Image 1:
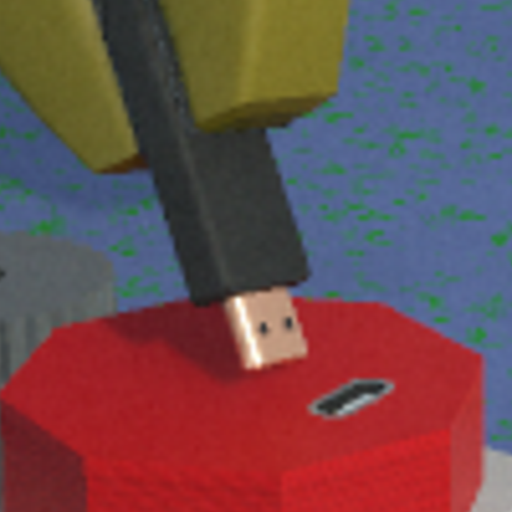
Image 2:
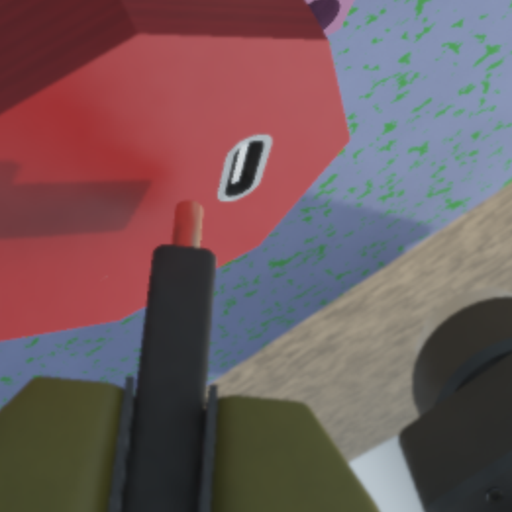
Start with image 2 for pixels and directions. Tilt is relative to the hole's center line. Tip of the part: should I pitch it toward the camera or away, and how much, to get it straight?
Toward, 21°

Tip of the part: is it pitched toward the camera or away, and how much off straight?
Away, 21°

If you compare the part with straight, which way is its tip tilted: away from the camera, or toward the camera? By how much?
Away from the camera, 21 degrees

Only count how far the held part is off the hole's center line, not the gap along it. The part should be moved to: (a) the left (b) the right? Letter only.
b

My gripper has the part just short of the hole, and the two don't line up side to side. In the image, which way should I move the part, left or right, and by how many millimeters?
Right, 7 mm

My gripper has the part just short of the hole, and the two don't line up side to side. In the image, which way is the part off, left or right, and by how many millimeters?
Left, 7 mm

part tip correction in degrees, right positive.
-23
